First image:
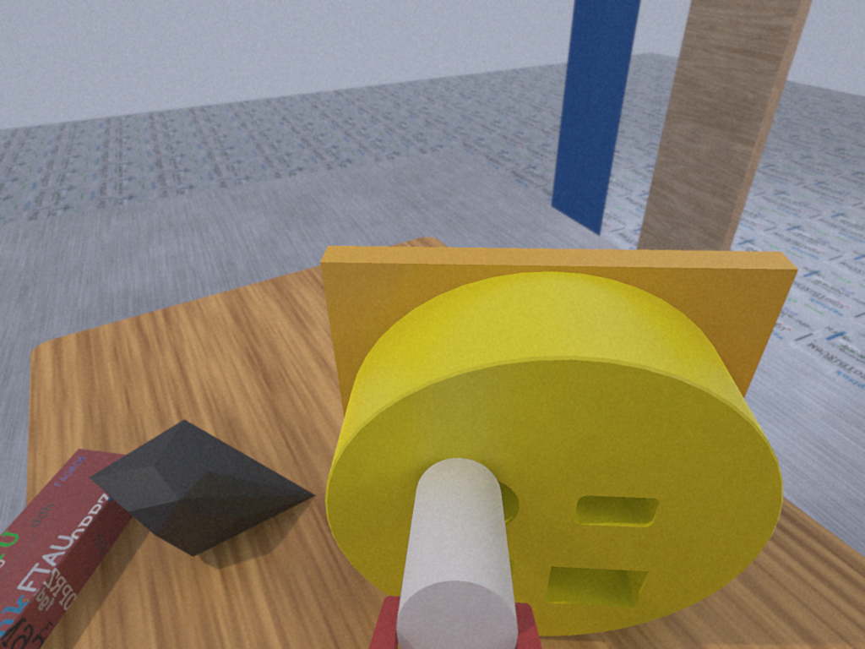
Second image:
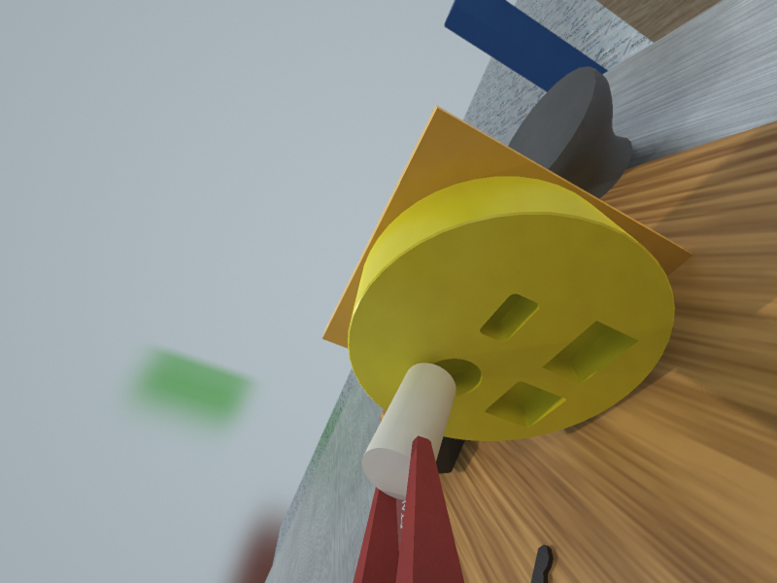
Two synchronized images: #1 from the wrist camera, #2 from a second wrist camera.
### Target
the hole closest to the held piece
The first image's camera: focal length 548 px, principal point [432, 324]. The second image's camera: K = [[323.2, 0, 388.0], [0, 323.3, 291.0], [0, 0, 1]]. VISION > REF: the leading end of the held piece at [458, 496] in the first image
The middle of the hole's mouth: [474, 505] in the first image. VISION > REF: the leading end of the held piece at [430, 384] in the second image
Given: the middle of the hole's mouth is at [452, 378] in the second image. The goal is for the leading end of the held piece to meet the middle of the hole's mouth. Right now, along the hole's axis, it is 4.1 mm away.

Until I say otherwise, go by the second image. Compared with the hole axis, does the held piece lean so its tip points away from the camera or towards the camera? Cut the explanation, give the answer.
away
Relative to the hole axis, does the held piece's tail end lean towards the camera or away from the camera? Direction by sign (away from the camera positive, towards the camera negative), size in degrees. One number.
-12.4
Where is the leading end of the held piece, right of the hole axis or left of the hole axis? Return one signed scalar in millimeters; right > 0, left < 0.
-10
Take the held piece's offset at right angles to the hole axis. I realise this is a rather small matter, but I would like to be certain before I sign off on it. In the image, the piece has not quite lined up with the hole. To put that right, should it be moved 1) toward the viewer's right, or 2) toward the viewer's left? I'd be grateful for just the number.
1
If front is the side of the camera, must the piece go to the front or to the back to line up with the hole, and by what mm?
To the back, 2 mm.
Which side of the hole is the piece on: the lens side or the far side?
the lens side
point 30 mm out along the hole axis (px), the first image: [473, 614]
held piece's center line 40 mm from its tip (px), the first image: [457, 612]
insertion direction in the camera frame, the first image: [0.06, -0.58, 0.81]
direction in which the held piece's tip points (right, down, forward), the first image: [0.05, -0.26, 0.96]
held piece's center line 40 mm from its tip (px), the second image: [398, 462]
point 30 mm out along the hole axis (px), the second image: [461, 443]
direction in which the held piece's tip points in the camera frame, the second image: [0.37, -0.40, 0.84]
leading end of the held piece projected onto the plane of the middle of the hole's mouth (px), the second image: [429, 377]
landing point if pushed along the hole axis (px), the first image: [458, 483]
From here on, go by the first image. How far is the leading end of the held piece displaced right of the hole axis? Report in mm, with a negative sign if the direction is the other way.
-4
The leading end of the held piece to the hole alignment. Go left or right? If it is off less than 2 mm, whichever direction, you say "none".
right
